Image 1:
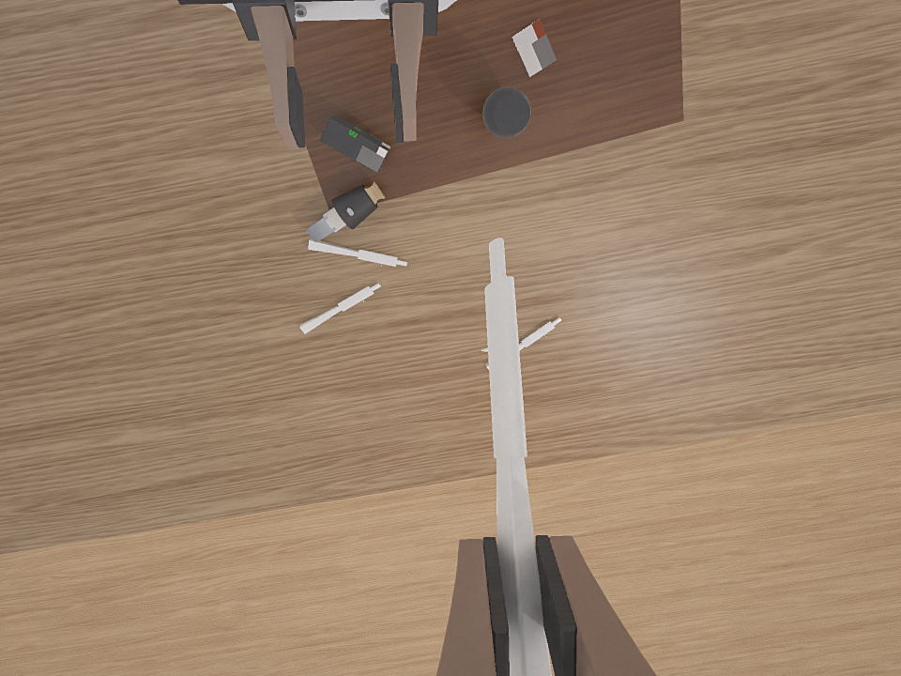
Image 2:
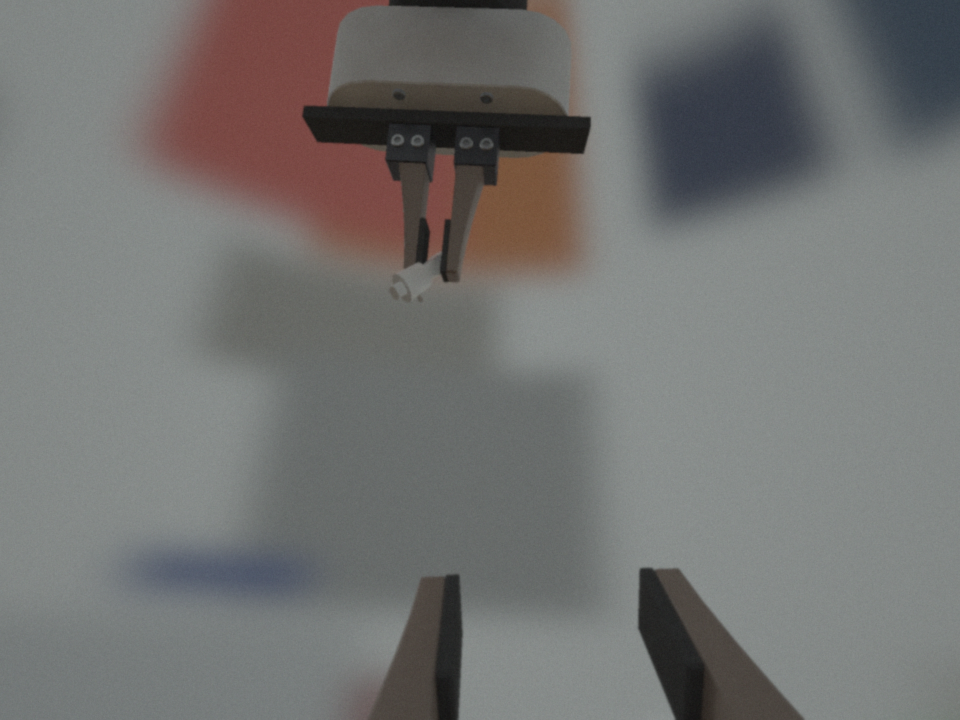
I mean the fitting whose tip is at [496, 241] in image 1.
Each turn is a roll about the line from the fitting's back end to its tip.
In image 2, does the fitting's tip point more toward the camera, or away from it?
toward
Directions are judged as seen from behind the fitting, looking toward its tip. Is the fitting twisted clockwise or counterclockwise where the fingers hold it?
clockwise
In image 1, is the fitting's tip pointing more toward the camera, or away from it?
away
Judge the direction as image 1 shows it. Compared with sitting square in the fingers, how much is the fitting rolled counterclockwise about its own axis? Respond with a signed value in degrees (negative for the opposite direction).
-31
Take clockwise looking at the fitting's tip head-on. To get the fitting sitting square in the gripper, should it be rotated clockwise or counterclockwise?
clockwise
